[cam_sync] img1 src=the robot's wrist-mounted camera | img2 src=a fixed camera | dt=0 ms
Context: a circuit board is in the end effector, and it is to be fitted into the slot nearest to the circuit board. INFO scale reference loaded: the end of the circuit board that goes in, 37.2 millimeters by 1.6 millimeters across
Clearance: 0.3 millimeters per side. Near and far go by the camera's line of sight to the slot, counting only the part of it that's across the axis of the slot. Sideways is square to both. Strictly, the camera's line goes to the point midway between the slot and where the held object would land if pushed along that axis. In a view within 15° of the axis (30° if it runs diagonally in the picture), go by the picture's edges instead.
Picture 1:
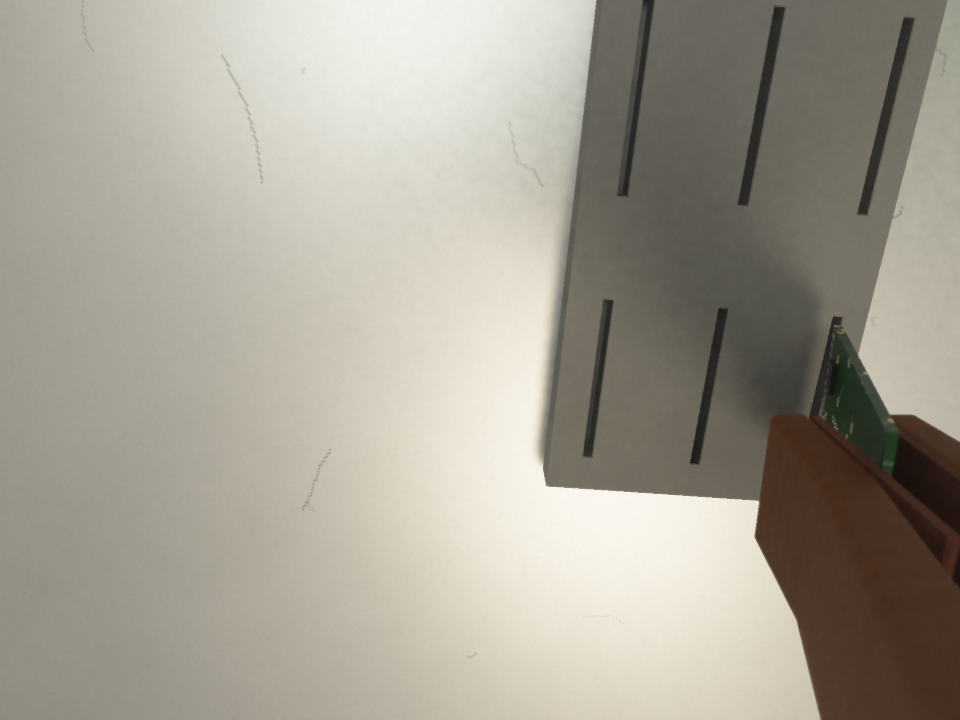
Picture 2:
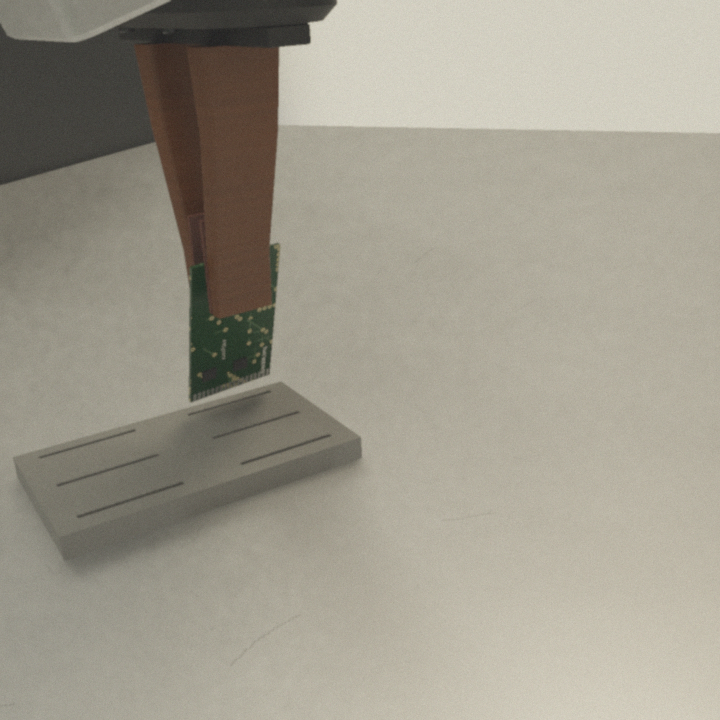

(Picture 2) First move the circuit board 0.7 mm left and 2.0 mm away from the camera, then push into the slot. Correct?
No. Tilt the circuit board's back end 7° left and 19° away from the camera, pivoting on its tip. Turn it 4° clockwise, as seen from its back end. Then make that move, and guide it straight in.

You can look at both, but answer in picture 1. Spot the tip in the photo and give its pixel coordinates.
(825, 408)

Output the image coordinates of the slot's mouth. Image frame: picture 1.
(819, 397)

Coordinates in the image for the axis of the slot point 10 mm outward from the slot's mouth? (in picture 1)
(839, 413)

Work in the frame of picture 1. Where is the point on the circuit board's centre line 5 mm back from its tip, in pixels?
(827, 415)

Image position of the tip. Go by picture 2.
(230, 387)

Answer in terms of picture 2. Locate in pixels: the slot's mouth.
(230, 402)

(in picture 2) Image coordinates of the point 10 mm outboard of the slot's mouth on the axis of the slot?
(227, 380)

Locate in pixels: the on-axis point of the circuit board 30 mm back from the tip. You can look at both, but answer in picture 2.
(232, 331)

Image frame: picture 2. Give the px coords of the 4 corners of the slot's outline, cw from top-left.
(187, 413), (269, 390), (271, 391), (188, 415)

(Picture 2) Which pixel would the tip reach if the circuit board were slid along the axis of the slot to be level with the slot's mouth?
(232, 404)

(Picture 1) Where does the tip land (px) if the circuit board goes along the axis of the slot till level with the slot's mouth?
(810, 395)
